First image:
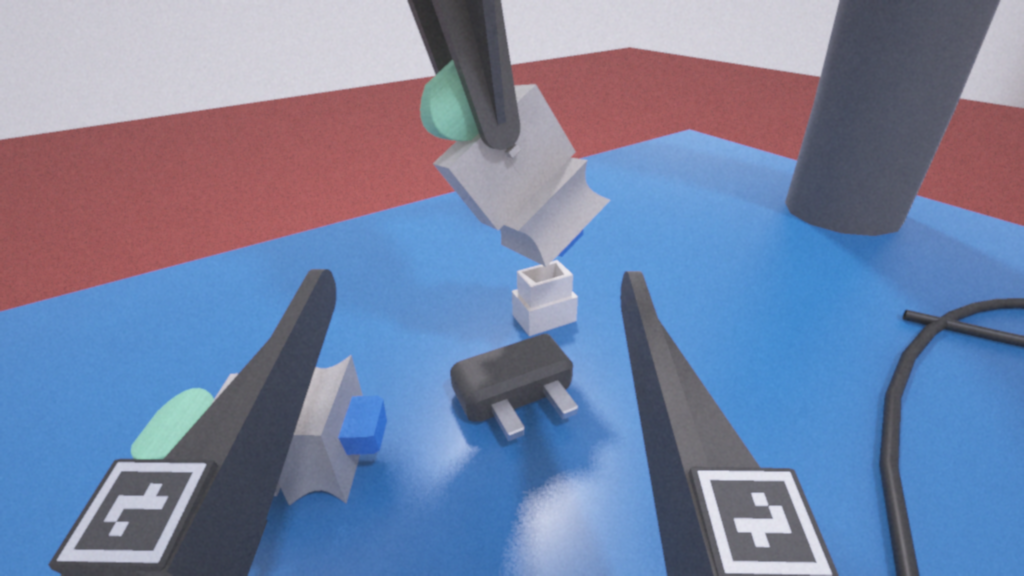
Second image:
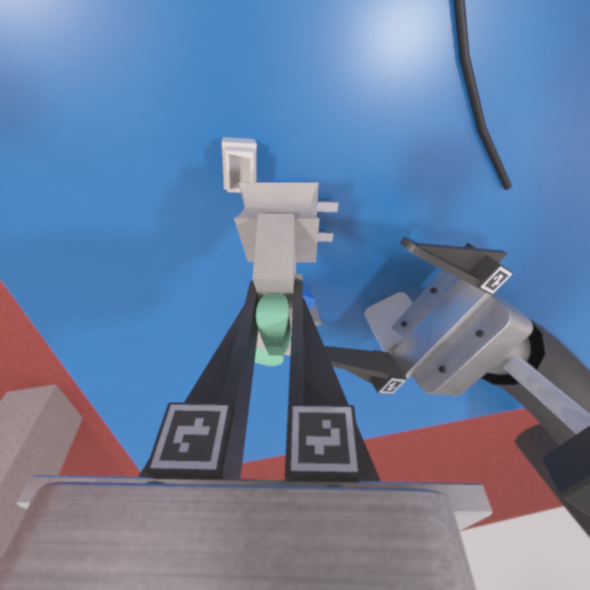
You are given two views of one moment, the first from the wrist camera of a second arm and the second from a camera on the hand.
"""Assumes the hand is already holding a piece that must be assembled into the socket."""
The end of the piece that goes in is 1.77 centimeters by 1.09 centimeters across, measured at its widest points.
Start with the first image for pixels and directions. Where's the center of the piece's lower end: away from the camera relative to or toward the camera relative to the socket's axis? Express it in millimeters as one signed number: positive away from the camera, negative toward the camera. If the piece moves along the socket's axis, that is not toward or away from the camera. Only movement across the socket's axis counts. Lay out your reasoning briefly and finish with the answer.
The first image: tip at (565,242), socket at (544,272)
The second image: tip at (281,191), socket at (240,172)
Let g be the gap along the axis, d the offset away from the first image's camera, and s the offset to the right in the first image
s ≈ 8.7 mm
In the first image it looks 12.0 mm out along the axis: 0.84 g + 0.54 d - 0.01 s = 12.0
In the second image it looks 19.6 mm across the axis (right is positive): -0.84 d + 0.55 s = 19.6
Solving: g = 25.7 mm, d = -17.6 mm
Answer: -17.6
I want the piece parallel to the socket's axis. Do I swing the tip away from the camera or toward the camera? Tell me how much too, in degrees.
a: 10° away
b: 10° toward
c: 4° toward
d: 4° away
b
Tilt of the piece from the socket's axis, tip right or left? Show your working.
Tip at (565,242)
50 mm back along its center line: (497,144)
If it were straight, that would be at (570,116)
The difference has a component of 72.5 px left
At about 2.89 px/mm, that's 72.5 / 2.89 = 25.1 mm
Its tail end leans asin(25.1 / 50) = 30° that way, so its tip points right
Answer: Right
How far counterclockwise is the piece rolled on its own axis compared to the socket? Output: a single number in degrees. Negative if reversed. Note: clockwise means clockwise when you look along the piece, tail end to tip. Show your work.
Across its tip, its midline runs from (553,256) to (578,229)
Matched to the socket, that would run from (551,255) to (579,230)
So it's rolled about 8° counterclockwise
Answer: 8
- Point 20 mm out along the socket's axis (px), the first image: (545,234)
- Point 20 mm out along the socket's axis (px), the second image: (240,183)
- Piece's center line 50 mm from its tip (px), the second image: (277,282)
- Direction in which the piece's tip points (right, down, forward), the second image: [0.01, -0.91, 0.41]
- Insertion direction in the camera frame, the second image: [-0.17, -0.57, 0.80]
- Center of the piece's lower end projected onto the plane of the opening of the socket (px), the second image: (275,176)
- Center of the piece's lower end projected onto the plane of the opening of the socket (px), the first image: (563,294)
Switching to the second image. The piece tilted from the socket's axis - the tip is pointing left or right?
Right
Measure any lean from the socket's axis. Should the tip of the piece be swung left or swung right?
It should be swung left.
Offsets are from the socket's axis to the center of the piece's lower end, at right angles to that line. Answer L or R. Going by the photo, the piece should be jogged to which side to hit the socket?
L
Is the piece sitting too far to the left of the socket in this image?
No
